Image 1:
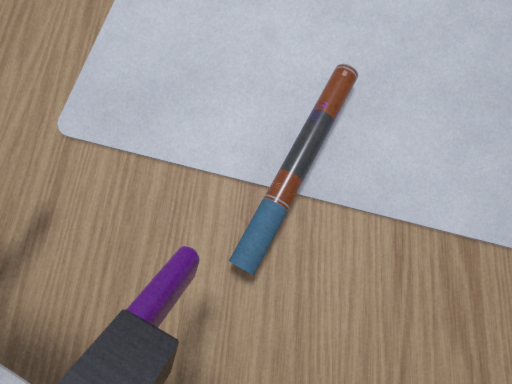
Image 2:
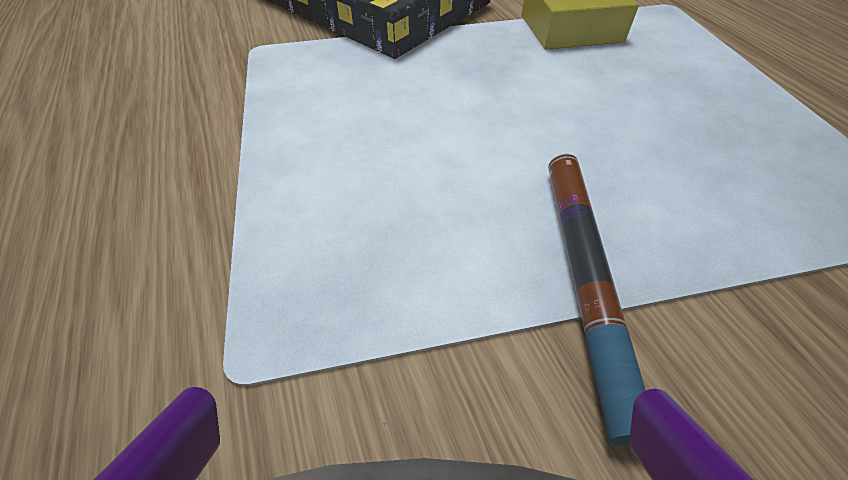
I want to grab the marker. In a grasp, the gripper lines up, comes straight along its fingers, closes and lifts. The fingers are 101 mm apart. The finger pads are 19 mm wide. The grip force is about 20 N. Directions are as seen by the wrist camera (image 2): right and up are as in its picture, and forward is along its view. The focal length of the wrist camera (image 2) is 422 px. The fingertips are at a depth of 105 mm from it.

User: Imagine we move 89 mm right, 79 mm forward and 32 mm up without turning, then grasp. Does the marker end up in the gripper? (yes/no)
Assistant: yes

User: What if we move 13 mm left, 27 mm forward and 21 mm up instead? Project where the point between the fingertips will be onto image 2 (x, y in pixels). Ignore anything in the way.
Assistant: (381, 313)

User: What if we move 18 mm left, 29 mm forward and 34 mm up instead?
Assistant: (368, 271)
